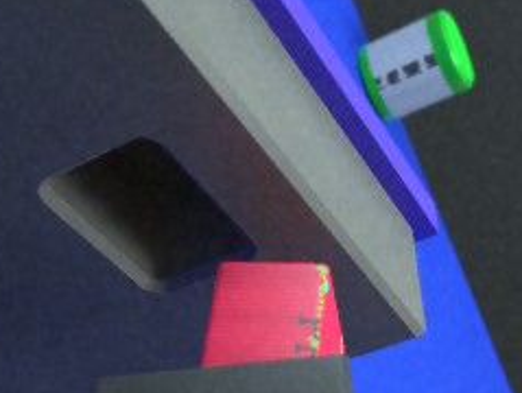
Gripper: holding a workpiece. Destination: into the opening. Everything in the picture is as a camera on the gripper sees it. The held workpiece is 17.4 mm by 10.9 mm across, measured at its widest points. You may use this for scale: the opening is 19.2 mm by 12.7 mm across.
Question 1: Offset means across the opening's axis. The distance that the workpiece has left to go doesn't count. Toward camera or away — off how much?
4.7 mm away from the camera.
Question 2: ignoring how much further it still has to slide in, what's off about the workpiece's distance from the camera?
it's too far
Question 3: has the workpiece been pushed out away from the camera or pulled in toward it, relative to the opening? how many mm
pushed out away from the camera, 4.7 mm
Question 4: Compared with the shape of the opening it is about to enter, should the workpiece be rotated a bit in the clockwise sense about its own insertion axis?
No
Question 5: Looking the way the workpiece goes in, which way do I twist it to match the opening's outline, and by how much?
Counterclockwise, 21°
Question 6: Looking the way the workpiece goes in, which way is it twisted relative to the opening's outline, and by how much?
Clockwise, 21°
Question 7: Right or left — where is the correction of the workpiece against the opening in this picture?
Left
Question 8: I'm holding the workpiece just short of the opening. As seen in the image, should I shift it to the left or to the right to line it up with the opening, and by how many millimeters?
To the left, 13.9 mm
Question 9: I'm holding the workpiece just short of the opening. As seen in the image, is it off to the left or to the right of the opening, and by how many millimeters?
To the right, 13.9 mm
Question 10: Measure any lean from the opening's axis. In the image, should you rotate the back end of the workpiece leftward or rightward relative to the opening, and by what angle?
Rightward, 8°
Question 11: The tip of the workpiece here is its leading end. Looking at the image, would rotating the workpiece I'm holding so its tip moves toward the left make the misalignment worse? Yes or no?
No
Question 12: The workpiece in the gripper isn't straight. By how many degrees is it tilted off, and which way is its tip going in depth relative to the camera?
6°, tip toward the camera
